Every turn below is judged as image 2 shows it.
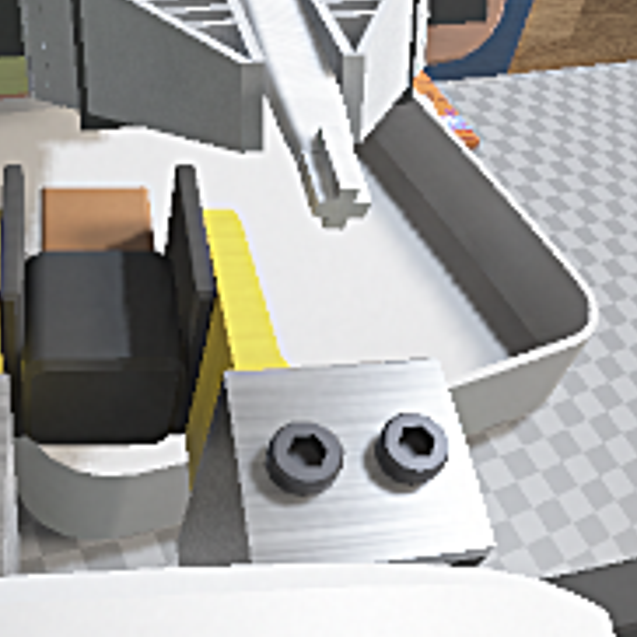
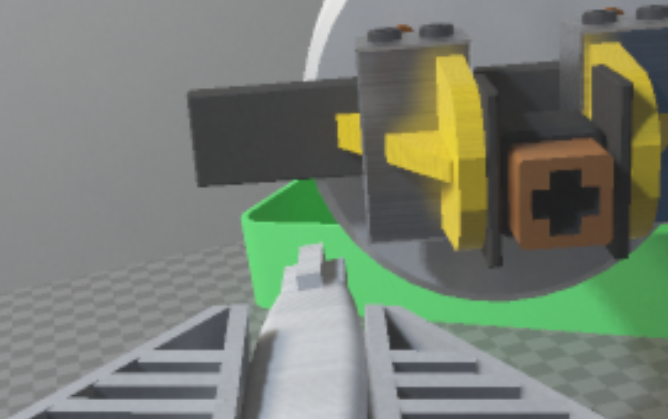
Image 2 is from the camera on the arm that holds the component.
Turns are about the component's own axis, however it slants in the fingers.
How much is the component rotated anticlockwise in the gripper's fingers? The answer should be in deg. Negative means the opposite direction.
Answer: 10
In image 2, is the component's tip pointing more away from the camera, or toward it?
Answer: away
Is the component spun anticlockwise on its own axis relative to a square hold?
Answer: yes
